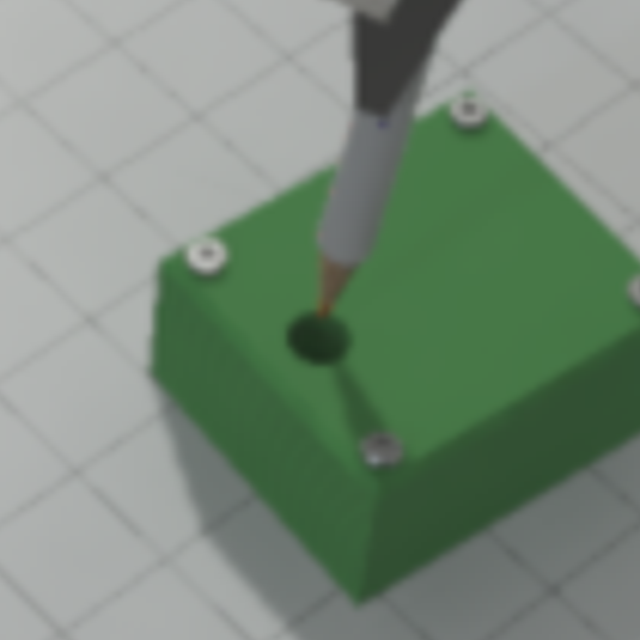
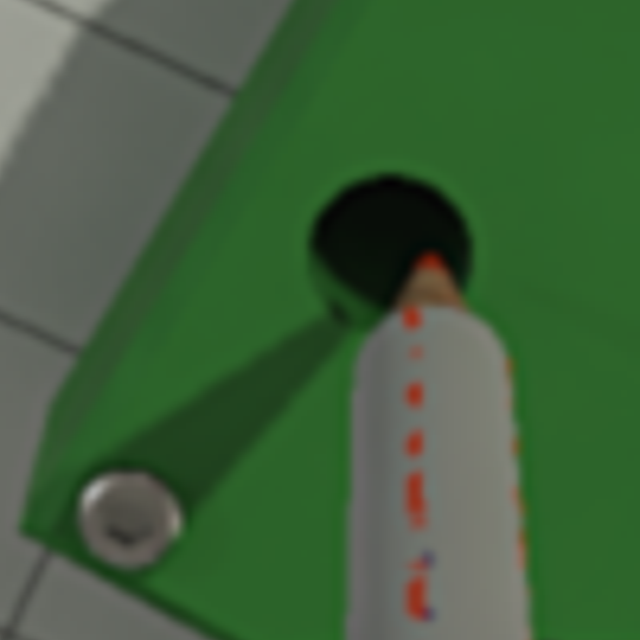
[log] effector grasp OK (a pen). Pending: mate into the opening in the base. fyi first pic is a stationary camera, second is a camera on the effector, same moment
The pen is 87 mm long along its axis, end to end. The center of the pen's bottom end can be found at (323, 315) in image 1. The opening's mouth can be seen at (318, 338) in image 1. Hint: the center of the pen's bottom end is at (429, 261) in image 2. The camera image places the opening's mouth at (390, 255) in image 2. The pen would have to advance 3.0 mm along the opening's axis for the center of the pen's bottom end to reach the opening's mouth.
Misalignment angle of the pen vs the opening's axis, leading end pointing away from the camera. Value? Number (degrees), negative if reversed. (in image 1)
+2
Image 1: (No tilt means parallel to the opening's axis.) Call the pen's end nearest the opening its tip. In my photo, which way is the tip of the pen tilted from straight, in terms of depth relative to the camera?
Away from the camera
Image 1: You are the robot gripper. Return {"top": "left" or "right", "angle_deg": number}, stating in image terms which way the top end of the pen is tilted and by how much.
{"top": "right", "angle_deg": 5}
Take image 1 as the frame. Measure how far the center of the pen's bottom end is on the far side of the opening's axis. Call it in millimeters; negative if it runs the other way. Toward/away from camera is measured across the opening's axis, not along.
+2
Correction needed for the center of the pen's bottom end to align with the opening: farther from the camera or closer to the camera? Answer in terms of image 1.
Closer
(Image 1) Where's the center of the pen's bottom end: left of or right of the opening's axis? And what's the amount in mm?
0 mm
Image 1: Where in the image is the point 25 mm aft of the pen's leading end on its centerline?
(350, 224)
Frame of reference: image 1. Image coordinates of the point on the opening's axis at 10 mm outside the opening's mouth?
(324, 299)
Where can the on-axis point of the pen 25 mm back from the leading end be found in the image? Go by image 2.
(432, 407)
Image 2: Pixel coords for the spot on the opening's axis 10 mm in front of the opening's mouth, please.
(392, 295)
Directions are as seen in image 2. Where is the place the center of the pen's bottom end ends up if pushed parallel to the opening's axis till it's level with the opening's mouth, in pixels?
(427, 250)
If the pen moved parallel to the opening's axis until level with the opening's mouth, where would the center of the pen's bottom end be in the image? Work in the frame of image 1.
(321, 326)
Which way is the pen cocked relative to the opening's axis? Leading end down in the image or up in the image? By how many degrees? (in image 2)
5° up
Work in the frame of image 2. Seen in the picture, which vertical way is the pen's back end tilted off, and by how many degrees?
Down, 5°
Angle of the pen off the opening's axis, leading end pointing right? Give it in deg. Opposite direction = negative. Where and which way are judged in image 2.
+1
